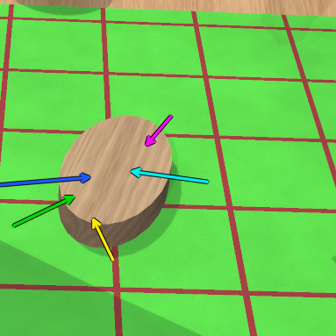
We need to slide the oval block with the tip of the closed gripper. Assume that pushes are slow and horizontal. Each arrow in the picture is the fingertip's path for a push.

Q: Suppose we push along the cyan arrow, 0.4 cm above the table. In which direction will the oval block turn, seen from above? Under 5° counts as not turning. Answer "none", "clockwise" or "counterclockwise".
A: counterclockwise
